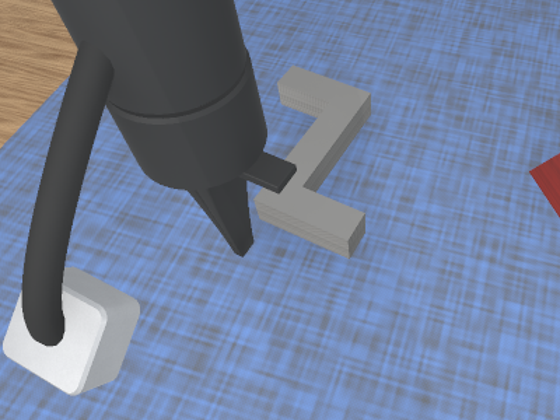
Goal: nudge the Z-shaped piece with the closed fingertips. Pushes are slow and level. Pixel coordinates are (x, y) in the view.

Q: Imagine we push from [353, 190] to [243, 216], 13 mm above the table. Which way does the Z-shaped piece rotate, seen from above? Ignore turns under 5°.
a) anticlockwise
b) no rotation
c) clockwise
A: c
